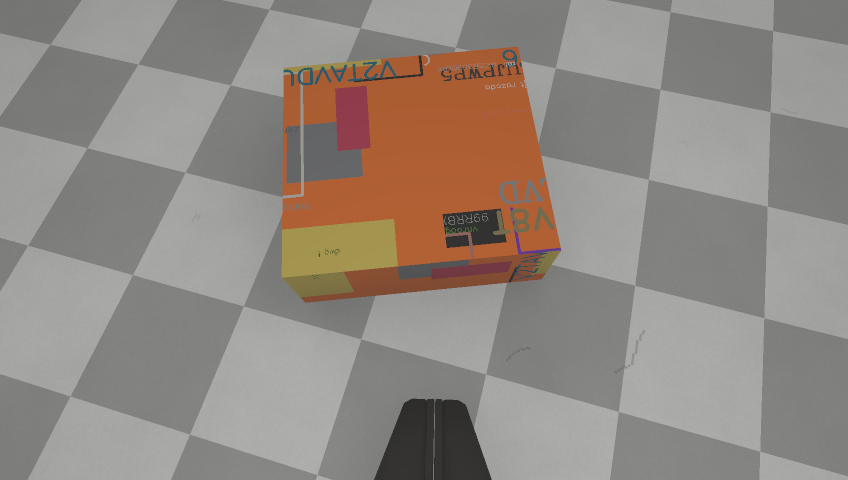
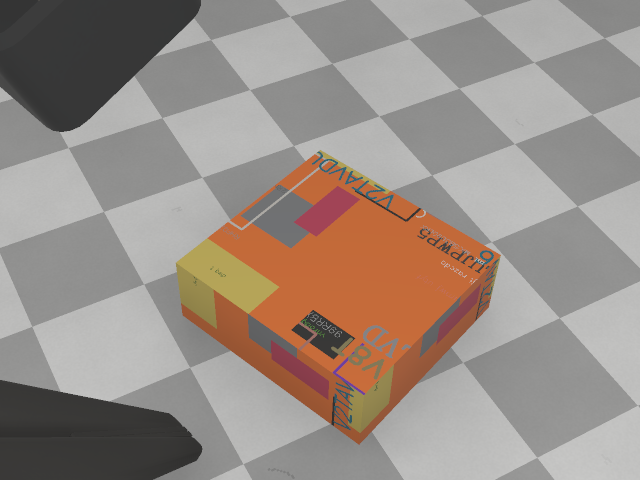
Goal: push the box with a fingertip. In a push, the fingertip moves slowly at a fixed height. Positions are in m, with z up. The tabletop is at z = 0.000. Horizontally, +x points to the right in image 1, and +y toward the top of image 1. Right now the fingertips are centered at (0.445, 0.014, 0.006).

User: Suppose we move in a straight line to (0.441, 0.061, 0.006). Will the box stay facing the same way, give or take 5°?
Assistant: Yes.

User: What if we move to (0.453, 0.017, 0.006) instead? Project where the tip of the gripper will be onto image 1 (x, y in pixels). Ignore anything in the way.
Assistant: (462, 390)
